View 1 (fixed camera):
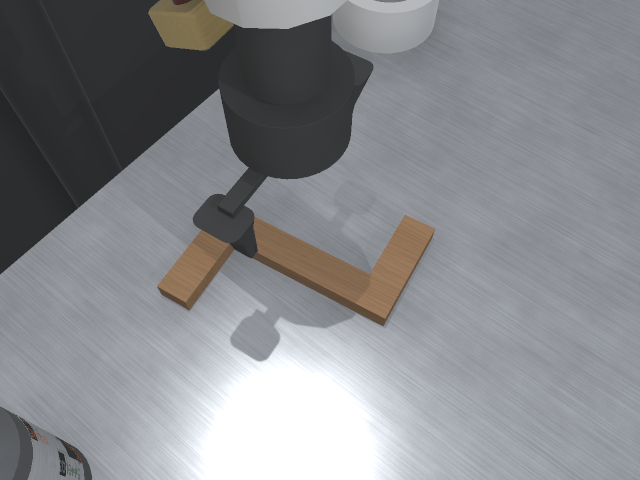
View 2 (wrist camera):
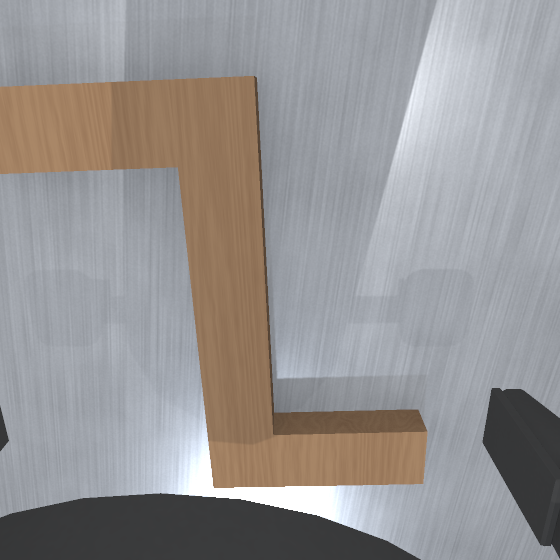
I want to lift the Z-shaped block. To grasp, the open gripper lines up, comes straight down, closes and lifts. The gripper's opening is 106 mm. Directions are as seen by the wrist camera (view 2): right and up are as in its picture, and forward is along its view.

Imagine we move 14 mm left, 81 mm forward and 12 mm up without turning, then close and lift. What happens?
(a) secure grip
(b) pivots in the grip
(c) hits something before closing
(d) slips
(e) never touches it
a

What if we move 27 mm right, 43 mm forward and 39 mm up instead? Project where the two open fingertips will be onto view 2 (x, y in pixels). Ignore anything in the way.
(169, 250) and (513, 249)

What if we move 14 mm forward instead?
(34, 398) and (462, 399)

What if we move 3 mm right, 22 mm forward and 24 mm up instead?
(63, 302) and (462, 302)

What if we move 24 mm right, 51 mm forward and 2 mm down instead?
(165, 377) and (491, 377)

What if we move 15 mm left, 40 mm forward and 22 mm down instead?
(28, 451) and (379, 452)

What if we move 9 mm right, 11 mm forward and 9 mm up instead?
(67, 364) and (504, 364)

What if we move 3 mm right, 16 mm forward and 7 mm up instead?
(50, 367) and (471, 368)
